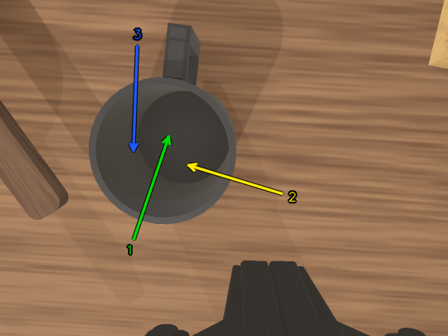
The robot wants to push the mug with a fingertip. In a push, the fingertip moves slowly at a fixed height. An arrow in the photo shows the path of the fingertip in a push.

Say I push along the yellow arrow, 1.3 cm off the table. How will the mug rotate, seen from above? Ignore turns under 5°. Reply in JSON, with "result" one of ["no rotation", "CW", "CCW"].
{"result": "CW"}
